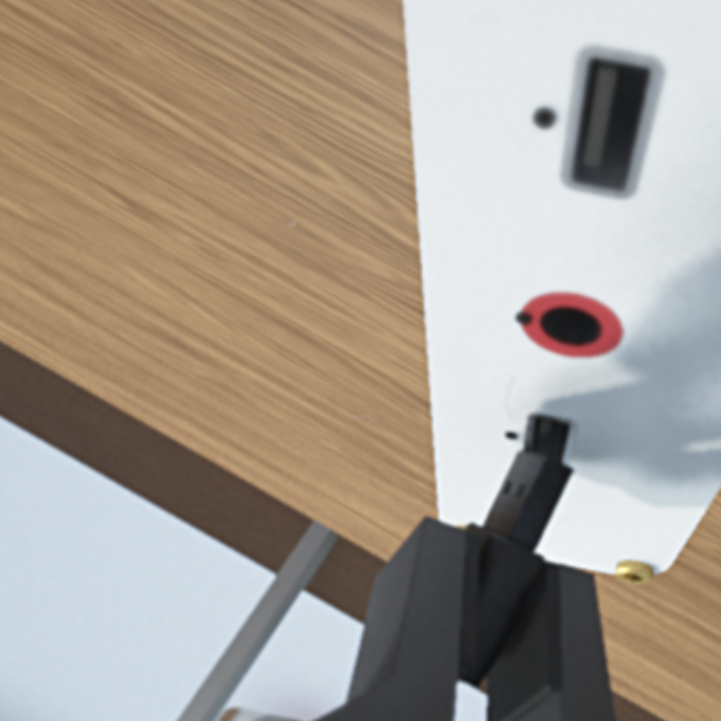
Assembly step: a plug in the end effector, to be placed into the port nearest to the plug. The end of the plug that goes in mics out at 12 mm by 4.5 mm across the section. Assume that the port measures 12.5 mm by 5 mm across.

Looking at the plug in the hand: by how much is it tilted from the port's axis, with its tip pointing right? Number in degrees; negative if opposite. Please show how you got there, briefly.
Tip at [545, 459]
20 mm back along its center line: [482, 591]
If it were straight, that would be at [516, 595]
The difference has a component of 35.5 px left
At about 7.62 px/mm, that's 35.5 / 7.62 = 4.7 mm
Its tail end leans asin(4.7 / 20) = 14° that way, so its tip points right
Final answer: 14
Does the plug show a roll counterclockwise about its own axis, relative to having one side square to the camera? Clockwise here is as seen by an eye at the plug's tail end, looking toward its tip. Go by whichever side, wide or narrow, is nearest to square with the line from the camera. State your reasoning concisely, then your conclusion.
Across its tip, its midline runs from [531, 451] to [558, 466]
Square to the camera, that would run from [530, 451] to [560, 466]
So it's rolled about 21° clockwise
Final answer: no
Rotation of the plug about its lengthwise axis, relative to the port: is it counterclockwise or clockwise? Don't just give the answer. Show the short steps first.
Across its tip, its midline runs from [531, 451] to [558, 466]
Matched to the port, that would run from [530, 452] to [560, 465]
So it's rolled about 25° clockwise
Final answer: clockwise
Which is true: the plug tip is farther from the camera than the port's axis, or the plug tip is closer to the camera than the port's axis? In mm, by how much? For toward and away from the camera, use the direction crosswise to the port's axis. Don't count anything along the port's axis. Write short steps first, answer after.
Tip at [545, 459], port at [548, 442]
Gap along the axis ≈ 2.7 mm
Pushed straight in, it lands at [549, 442]
Its miss has a component of 0.0 px closer to the camera
Scale that way ≈ 3.49 px/mm
Offset = 0.0 / 3.49 = 0.0 mm
Final answer: 0.0 mm
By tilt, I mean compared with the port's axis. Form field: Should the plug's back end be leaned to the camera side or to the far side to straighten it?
The back end should be leaned 21° to the camera side.
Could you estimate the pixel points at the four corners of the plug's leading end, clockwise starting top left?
[517, 449], [547, 454], [576, 469], [543, 463]
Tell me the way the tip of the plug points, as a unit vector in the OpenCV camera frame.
[0.43, -0.90, 0.07]
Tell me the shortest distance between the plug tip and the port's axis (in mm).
0.0
